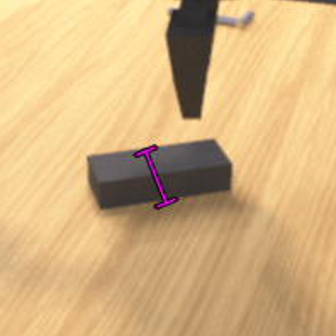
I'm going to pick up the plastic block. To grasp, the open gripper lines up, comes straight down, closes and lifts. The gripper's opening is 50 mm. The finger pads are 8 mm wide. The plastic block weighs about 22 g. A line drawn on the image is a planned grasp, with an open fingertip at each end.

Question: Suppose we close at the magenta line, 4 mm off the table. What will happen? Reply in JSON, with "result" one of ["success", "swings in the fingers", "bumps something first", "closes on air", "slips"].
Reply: {"result": "success"}
